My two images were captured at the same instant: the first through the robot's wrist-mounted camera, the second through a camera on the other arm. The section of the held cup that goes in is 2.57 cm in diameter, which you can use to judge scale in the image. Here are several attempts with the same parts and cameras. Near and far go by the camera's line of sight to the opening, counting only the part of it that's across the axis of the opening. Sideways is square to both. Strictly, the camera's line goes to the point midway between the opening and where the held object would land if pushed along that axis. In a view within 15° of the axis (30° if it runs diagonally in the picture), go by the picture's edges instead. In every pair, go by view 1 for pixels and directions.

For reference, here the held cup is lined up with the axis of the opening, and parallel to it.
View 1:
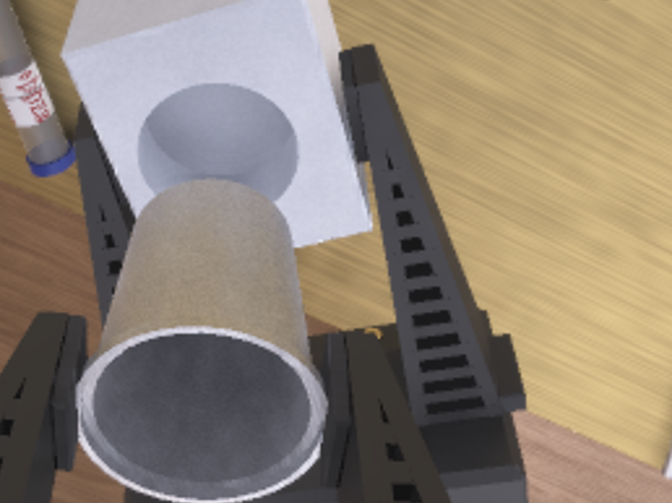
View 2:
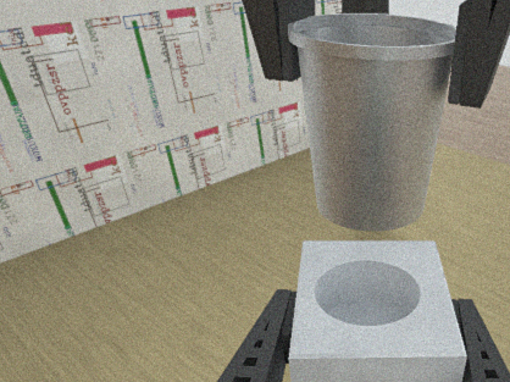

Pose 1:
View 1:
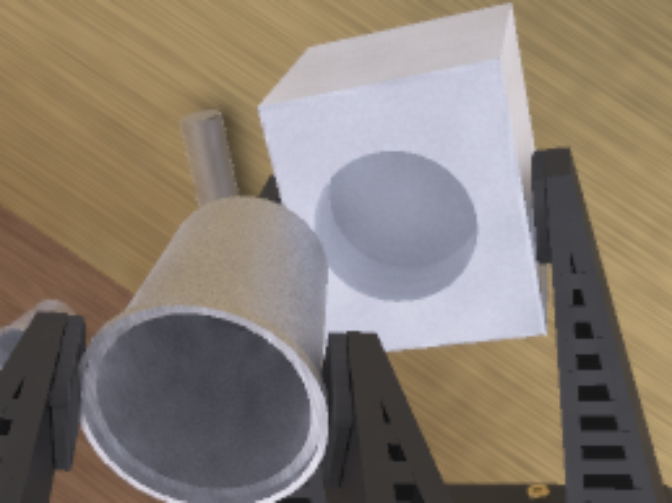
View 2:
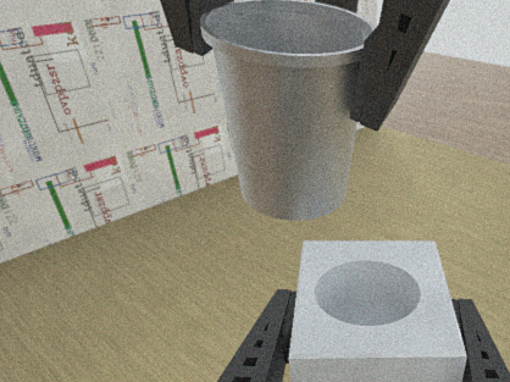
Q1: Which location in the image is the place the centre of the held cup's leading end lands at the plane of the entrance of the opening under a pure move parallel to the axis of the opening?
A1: (285, 208)
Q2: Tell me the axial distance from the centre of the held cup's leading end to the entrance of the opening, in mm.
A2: 26 mm

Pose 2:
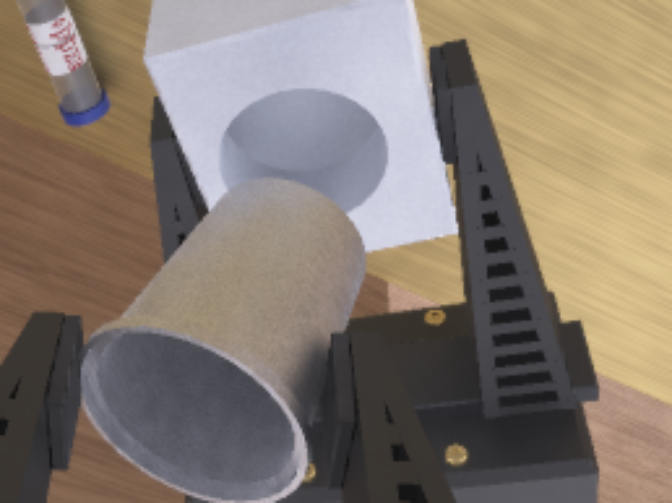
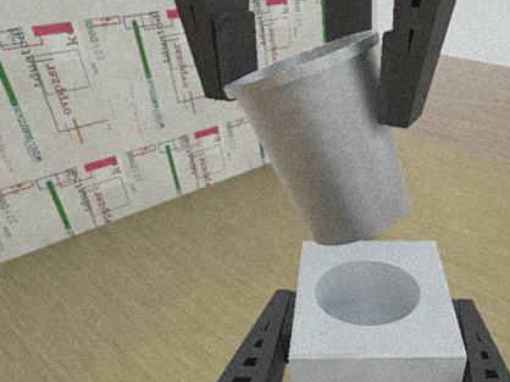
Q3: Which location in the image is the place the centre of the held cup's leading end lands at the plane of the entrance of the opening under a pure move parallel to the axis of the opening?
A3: (286, 159)
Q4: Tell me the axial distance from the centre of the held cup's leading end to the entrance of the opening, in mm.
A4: 22 mm

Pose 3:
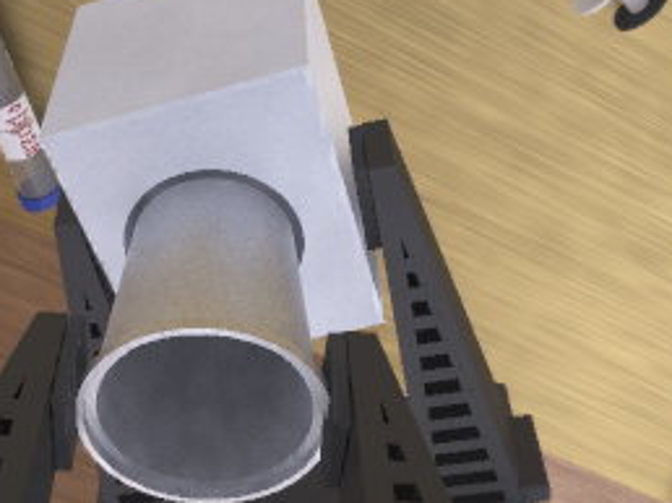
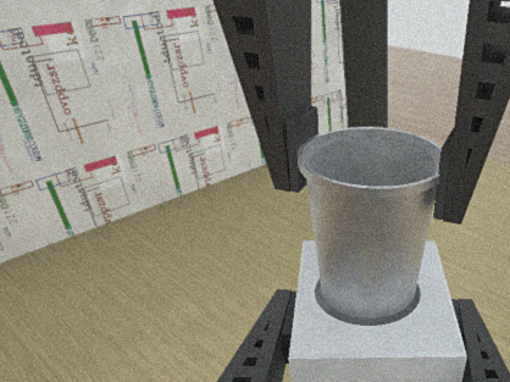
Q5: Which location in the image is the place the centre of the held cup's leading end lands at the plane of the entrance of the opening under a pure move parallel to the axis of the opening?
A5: (213, 242)
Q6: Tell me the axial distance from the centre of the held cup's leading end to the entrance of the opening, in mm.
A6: 1 mm

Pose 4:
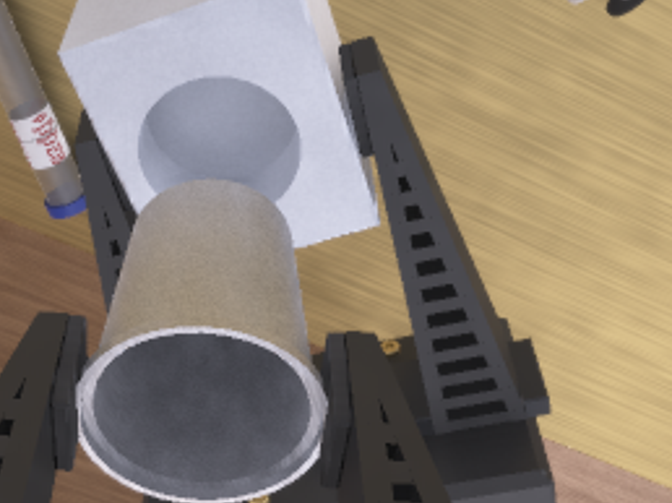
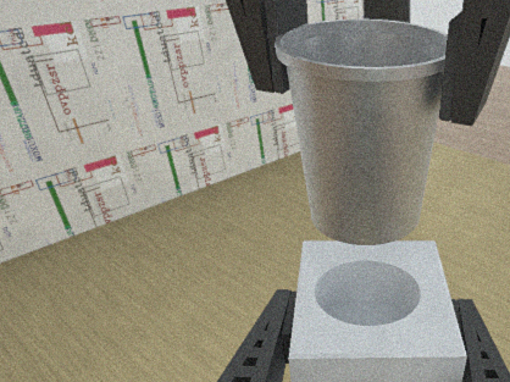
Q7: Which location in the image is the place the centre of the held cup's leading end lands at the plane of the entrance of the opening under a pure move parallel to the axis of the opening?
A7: (217, 166)
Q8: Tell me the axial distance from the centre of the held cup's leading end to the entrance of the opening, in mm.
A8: 25 mm
